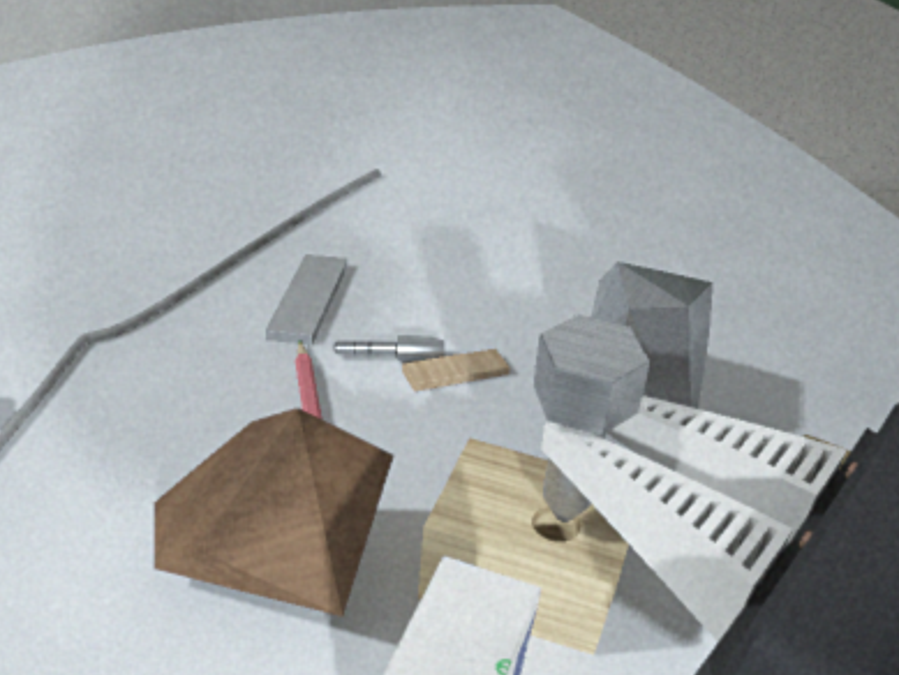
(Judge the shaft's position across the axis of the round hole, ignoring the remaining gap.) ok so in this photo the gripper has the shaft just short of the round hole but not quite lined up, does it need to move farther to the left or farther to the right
farther to the left
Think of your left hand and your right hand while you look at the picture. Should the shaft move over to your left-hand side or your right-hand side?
It should move over to the left-hand side.
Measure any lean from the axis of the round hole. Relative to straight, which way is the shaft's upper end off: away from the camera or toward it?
Its upper end is off toward the camera.
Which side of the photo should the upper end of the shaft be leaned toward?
The right.
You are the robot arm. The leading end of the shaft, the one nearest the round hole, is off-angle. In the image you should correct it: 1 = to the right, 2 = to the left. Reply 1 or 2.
2
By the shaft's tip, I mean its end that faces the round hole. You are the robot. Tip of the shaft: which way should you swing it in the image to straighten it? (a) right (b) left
b
